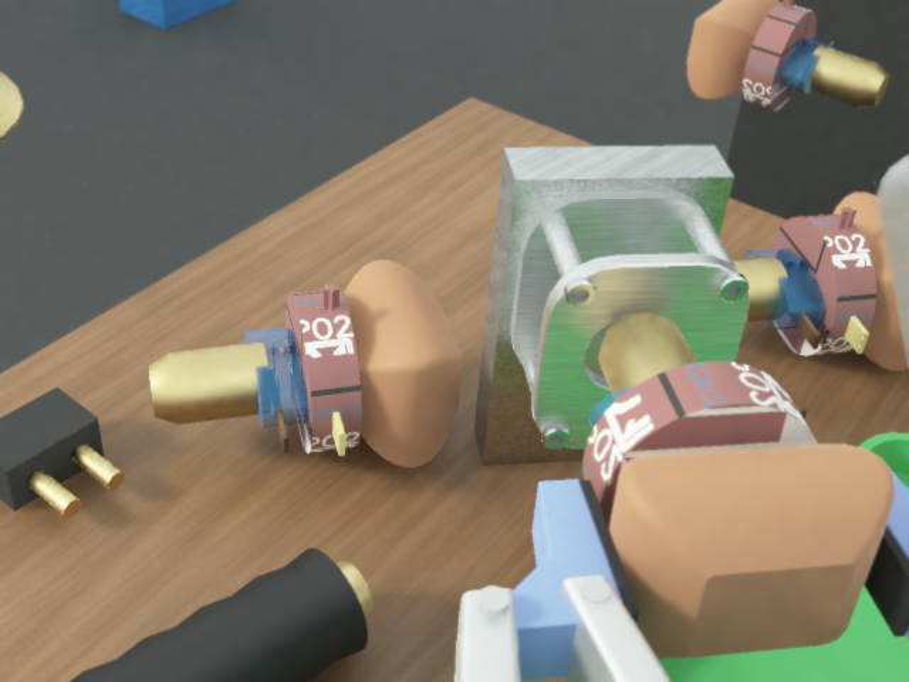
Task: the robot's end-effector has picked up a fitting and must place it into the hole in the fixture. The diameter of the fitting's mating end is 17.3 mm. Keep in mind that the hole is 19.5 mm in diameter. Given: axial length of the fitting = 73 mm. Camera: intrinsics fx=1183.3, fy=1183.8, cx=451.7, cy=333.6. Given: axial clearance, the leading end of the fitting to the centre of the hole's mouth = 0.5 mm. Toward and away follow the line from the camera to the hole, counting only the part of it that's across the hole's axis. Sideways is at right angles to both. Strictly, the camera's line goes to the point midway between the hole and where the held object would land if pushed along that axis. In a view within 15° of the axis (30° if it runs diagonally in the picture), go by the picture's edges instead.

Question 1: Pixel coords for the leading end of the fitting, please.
(633, 335)

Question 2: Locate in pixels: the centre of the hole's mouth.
(631, 354)

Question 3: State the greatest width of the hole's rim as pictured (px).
96 px

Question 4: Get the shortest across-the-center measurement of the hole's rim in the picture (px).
70 px

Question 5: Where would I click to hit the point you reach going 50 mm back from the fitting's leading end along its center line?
(718, 507)

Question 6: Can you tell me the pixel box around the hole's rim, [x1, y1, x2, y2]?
[584, 316, 677, 390]

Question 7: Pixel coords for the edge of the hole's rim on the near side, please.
(617, 321)

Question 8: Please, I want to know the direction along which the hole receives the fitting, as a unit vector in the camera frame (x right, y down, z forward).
[-0.14, -0.62, 0.77]

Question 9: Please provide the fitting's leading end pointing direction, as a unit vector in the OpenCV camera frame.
[-0.16, -0.58, 0.80]

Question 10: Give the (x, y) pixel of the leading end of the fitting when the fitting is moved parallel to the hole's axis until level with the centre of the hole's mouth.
(633, 334)

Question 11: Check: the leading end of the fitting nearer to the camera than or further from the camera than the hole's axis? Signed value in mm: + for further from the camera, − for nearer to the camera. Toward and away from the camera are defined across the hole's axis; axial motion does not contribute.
-4.8

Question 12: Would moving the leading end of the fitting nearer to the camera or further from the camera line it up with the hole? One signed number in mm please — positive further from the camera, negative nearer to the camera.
+4.8

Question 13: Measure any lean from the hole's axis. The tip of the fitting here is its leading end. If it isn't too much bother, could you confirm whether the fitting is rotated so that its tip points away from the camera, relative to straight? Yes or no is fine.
Yes

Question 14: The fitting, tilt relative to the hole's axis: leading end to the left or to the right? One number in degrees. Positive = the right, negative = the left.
-2

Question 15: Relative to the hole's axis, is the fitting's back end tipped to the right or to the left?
Right

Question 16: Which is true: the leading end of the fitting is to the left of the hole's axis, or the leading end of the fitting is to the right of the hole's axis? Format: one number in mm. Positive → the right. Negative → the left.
+1.9

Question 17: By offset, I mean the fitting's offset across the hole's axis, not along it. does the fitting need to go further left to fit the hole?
yes
